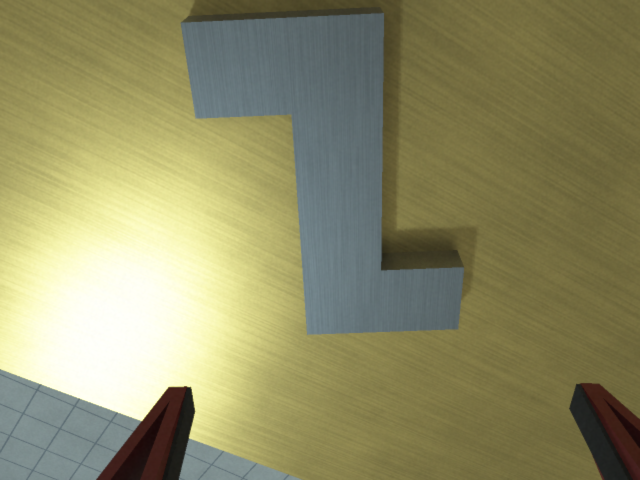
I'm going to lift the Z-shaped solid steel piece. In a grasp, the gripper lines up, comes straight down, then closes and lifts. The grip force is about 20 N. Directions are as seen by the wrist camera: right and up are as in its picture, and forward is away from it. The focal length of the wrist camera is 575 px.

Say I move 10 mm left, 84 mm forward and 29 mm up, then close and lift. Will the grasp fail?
No.

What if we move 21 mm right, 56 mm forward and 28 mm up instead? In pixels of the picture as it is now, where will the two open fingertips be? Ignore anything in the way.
[319, 233] and [556, 231]

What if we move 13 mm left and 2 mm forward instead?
[117, 395] and [488, 392]
